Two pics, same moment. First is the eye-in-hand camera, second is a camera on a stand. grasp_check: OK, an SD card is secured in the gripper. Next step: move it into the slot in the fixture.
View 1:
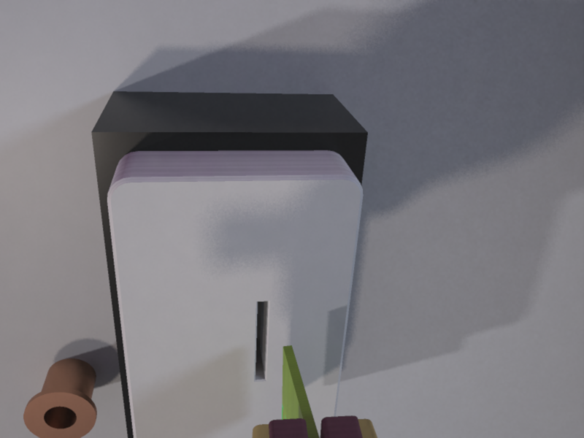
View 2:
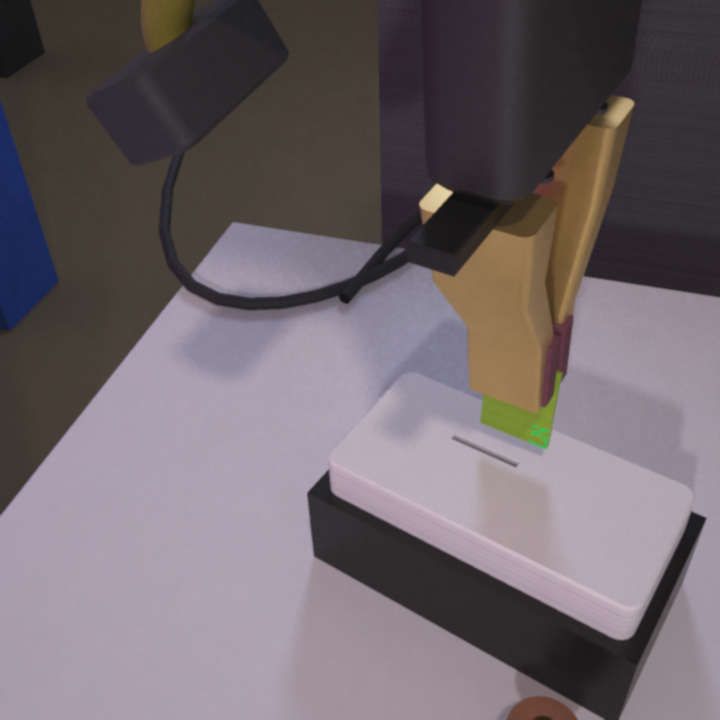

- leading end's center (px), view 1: [286, 383]
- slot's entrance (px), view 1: [261, 342]
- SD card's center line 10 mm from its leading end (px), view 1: [294, 415]
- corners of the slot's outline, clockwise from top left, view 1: [257, 302], [268, 301], [265, 380], [255, 380]
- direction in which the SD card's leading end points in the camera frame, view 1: [-0.20, -0.45, 0.87]
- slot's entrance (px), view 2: [484, 449]
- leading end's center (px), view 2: [513, 434]
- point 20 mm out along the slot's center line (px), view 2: [488, 407]
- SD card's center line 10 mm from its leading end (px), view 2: [517, 412]
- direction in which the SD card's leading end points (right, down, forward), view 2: [0.01, 0.77, 0.64]
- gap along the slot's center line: 6.7 mm
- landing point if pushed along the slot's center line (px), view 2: [512, 448]
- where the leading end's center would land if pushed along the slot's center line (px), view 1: [282, 364]
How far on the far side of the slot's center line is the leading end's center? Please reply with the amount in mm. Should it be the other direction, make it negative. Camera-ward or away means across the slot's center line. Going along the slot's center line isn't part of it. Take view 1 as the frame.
8.3
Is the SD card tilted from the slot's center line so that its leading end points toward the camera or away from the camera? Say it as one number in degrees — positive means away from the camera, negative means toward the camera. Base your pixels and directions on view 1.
-1
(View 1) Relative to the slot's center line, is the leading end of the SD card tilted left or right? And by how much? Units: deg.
2° left
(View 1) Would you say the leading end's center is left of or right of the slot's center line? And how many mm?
4.1 mm right
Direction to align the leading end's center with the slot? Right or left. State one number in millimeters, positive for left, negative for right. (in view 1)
4.1
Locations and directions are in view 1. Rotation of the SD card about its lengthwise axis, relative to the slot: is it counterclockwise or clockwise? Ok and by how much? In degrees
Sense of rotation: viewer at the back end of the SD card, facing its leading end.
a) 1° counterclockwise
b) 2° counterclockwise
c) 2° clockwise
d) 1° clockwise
b
